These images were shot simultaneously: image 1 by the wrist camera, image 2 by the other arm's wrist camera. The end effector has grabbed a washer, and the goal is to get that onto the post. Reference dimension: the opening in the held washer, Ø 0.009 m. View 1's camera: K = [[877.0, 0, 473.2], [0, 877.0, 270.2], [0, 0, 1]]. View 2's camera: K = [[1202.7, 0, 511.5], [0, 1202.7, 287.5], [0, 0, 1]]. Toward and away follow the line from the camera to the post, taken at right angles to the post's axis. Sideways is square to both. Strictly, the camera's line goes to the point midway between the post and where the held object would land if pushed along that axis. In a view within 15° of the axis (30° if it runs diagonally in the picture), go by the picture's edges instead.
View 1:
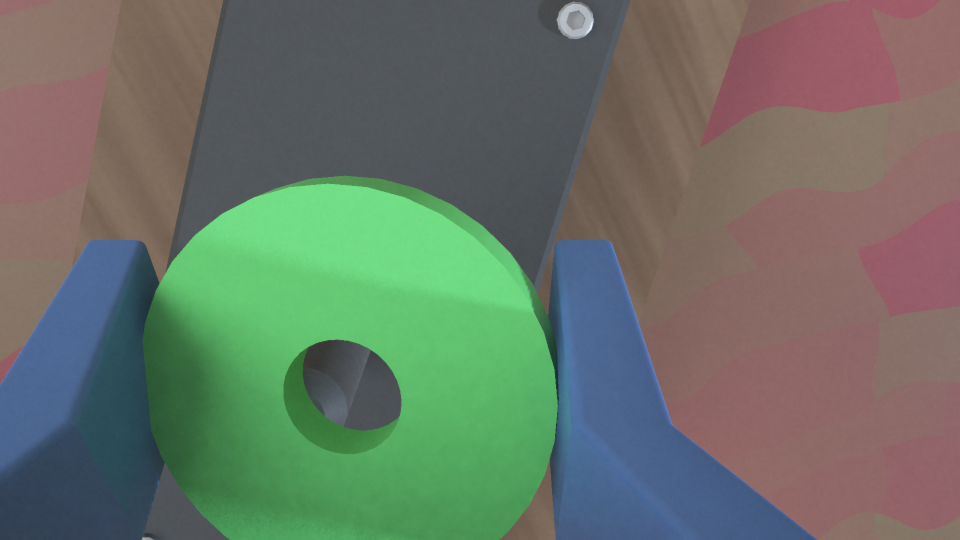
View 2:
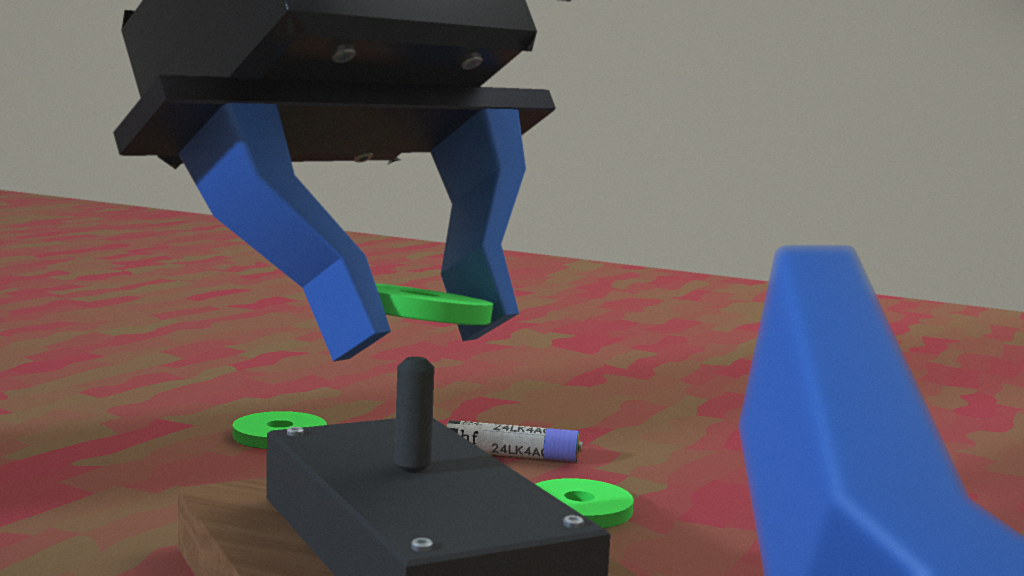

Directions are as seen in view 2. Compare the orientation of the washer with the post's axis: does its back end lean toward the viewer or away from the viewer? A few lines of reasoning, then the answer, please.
If it were straight, the washer would be seen about 79° from end-on
It's seen about 85° from end-on
Its back end leans 85 - 79 = 6° away from the viewer, so its leading end points toward the viewer
Answer: Away
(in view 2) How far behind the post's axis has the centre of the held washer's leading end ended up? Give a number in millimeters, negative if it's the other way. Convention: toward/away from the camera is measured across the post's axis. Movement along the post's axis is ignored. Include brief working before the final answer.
View 2: leading end at (416, 313), post at (416, 358)
View 1: leading end at (357, 377), post at (300, 416)
Let g be the gap along the axis, d the offset away from view 2's camera, and s the offset to the right in view 2
s ≈ -0.1 mm
In view 2 it looks 9.7 mm out along the axis: 0.97 g + 0.23 d = 9.7
In view 1 it looks -4.5 mm out along the axis: 0.43 g + 0.88 d - 0.2 s = -4.5
Solving: g = 12.7 mm, d = -11.3 mm
Answer: -11.3
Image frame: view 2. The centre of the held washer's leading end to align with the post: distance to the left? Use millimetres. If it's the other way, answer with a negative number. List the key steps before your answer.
Leading end at (416, 313), post at (416, 358)
Gap along the axis ≈ 12.6 mm
Pushed straight on, it lands at (415, 370)
Its miss has a component of 0.6 px to the left
Scale that way ≈ 4.58 px/mm
Offset = 0.6 / 4.58 = 0.1 mm
Answer: -0.1
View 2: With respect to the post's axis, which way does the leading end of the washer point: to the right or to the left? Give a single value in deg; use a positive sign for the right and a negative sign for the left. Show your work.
Leading end at (416, 313)
10 mm back along its center line: (423, 266)
If it were straight, that would be at (418, 266)
The difference has a component of 5.3 px to the right
At about 4.74 px/mm, that's 5.3 / 4.74 = 1.1 mm
Its back end leans asin(1.1 / 10) = 6° that way, so its leading end points to the left
Answer: -6
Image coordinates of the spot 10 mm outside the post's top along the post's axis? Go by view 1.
(277, 463)
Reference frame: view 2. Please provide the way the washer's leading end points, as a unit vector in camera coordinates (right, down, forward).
[-0.15, 0.99, 0.05]
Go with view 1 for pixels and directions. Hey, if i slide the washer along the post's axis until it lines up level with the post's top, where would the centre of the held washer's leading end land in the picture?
(375, 328)
